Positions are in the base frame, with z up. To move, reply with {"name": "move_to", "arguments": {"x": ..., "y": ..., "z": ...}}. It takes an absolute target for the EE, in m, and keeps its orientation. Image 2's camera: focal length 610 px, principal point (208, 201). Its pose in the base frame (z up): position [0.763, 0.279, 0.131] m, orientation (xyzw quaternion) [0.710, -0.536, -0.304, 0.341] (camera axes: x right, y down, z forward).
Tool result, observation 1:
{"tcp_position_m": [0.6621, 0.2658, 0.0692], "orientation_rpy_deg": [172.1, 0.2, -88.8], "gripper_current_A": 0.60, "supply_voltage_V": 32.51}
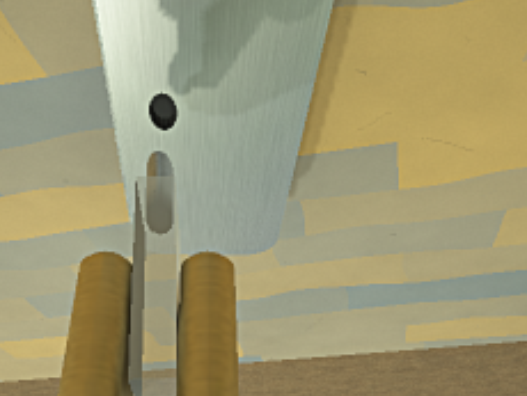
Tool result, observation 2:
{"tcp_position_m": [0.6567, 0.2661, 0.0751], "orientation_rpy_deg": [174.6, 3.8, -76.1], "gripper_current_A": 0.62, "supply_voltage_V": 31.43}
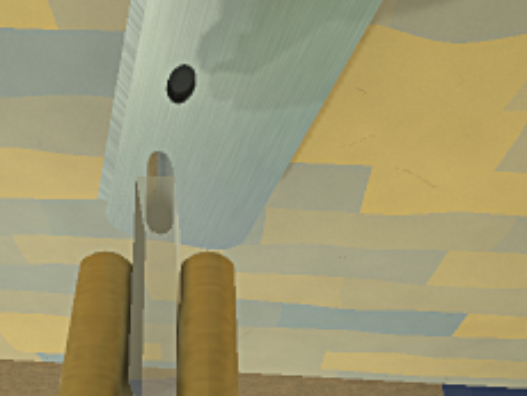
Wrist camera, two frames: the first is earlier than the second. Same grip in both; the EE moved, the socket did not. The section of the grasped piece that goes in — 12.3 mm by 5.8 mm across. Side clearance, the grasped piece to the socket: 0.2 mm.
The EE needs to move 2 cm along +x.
{"name": "move_to", "arguments": {"x": 0.6767, "y": 0.2661, "z": 0.0751}}
